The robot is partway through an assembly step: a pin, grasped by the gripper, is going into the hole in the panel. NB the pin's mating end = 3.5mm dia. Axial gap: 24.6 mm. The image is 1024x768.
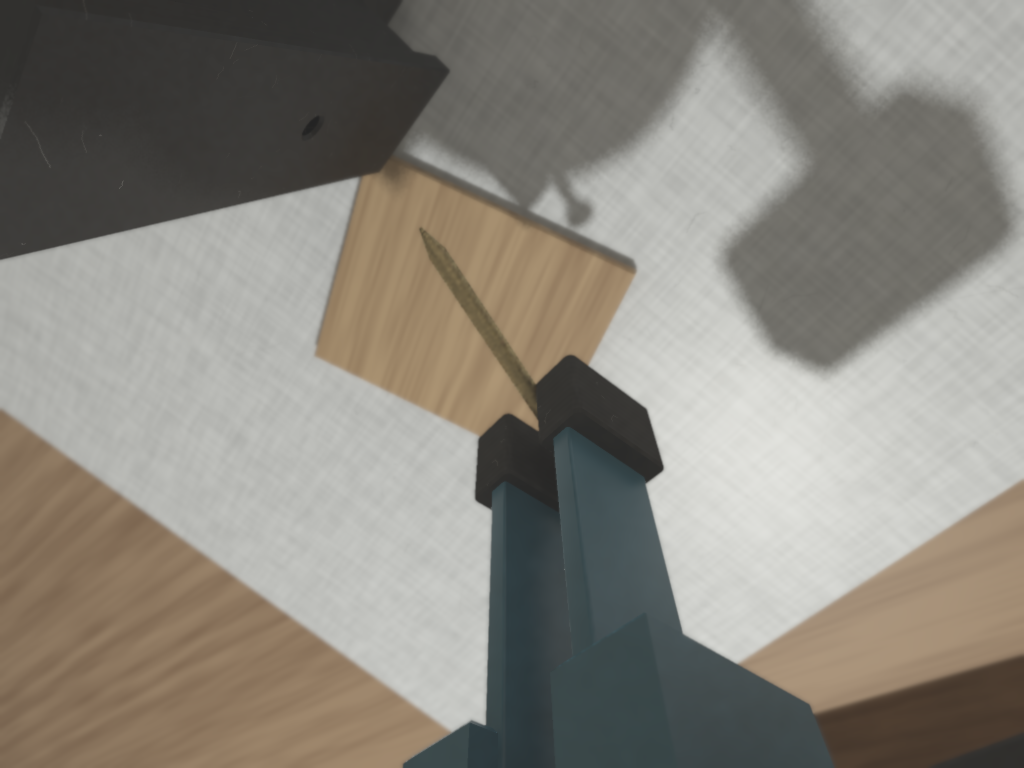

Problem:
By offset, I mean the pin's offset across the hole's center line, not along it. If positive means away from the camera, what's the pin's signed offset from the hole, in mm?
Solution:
-0.8 mm
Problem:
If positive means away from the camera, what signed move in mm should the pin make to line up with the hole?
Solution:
+0.8 mm
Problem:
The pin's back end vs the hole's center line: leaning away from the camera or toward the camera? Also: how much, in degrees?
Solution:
away, 5°
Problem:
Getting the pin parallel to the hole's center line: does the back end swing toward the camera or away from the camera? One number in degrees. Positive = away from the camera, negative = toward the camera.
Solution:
-5
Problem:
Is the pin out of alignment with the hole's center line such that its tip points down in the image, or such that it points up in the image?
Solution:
up
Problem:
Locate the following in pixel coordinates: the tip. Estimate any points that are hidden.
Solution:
[419, 227]
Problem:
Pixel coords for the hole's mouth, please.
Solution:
[313, 127]
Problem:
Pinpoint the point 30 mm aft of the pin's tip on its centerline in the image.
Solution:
[513, 367]
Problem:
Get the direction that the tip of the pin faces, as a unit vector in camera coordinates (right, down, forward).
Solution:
[-0.55, -0.81, -0.21]
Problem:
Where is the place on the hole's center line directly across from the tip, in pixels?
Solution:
[420, 228]
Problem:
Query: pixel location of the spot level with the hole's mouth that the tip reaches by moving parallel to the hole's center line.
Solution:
[311, 126]
